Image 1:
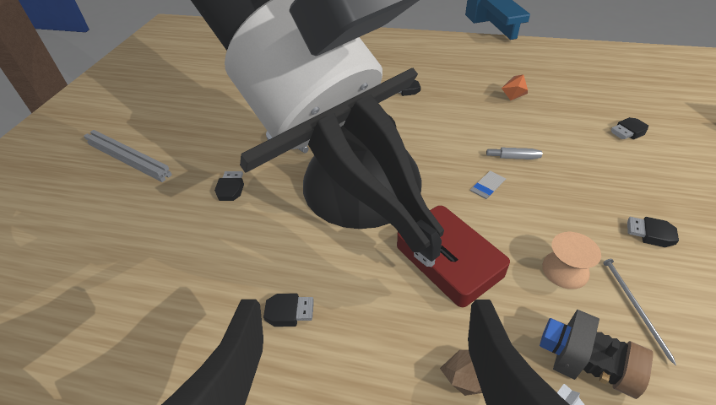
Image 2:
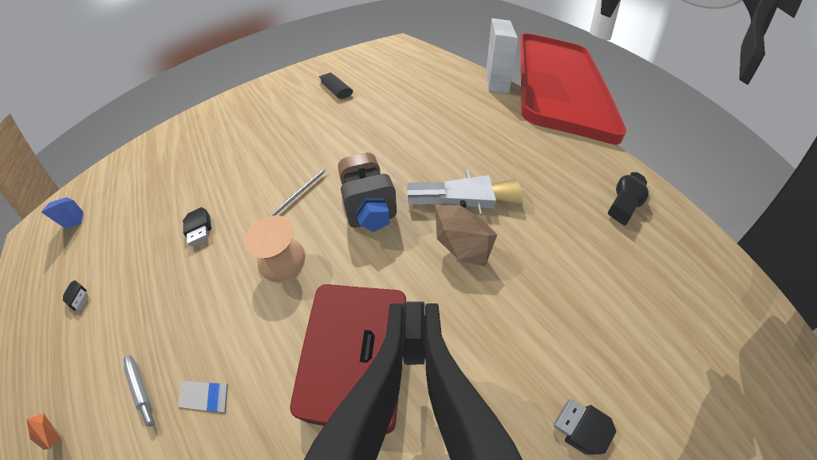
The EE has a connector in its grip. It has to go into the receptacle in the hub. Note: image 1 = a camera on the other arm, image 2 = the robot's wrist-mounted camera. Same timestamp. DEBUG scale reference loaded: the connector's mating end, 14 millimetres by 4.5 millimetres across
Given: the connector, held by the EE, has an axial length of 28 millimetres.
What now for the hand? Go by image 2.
Roll the connector 4° clockwise, as seen from its rear end. Move the connector 18.0 mm left and 7.0 mm away from the camera. Then push it straight in.

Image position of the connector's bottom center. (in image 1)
(422, 259)

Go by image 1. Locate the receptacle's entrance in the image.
(447, 254)

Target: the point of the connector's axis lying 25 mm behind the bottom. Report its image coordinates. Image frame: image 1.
(425, 230)

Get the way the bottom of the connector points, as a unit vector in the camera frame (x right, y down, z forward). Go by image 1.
[0.05, 0.72, 0.69]

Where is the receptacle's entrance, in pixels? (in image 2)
(367, 346)

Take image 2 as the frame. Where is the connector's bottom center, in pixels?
(414, 347)

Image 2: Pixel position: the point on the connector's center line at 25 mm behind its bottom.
(413, 323)

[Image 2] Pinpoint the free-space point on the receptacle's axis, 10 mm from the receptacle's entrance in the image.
(364, 337)

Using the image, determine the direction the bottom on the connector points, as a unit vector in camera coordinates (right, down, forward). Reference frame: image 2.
[0.03, 0.61, 0.80]

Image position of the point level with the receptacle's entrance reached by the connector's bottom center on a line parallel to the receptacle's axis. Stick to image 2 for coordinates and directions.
(414, 354)

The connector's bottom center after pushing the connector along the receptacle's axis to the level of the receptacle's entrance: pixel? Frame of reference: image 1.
(421, 268)

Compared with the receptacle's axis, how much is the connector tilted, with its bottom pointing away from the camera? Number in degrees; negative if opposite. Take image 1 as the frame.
-2

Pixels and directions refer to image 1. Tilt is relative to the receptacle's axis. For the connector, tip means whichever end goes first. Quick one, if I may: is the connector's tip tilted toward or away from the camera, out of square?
Toward

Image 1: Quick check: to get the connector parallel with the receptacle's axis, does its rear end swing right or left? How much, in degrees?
Right, 1°
